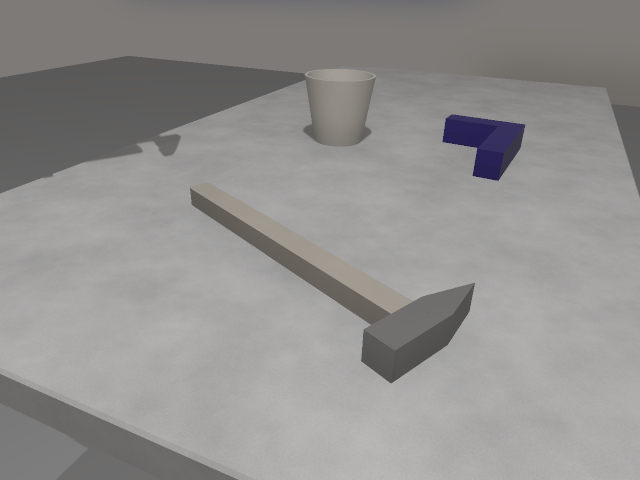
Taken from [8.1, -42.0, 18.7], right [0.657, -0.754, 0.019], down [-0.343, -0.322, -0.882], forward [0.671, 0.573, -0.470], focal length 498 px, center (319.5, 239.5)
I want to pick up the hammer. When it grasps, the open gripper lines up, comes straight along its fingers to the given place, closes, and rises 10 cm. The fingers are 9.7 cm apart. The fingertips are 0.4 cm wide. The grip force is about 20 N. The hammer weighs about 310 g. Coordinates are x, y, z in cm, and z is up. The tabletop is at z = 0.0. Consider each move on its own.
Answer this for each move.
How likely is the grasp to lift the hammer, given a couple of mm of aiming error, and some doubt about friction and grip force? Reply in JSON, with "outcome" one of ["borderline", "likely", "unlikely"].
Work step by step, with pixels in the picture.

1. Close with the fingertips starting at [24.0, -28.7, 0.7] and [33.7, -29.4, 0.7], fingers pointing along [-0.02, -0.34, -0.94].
Open fingertips: [320, 353] and [424, 285]
Their height above the table: 0.7 cm
Way in: clear.
The fingers overlap it by 1.1 cm from their tips.
Width at the pads: 1.9 cm
Once gripped, the pads press on it head-on.
Weight: about 310 g
Center of mass: [391, 312]
The pads can hold that.
Answer: {"outcome": "likely"}

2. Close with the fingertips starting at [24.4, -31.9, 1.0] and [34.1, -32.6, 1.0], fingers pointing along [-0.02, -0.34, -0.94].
Open fingertips: [373, 374] and [472, 298]
Their height above the table: 1.0 cm
Way in: clear.
The fingers overlap it by 1.4 cm from their tips.
Width at the pads: 8.6 cm
Once gripped, the pads press on it head-on.
Weight: about 310 g
Center of mass: [391, 312]
The pads can hold that.
Answer: {"outcome": "likely"}
